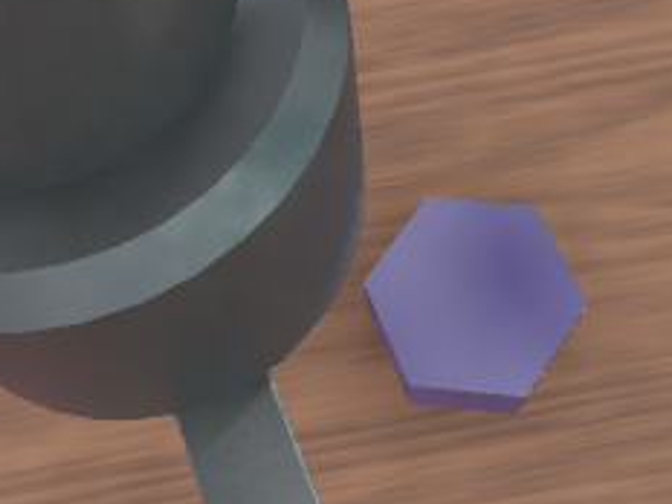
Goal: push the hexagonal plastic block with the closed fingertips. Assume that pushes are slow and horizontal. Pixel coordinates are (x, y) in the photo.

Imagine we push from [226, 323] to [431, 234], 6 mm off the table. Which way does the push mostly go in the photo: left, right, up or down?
right

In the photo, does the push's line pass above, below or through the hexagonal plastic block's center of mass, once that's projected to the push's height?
Above it

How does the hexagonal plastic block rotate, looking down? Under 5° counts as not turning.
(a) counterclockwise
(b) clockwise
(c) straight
b
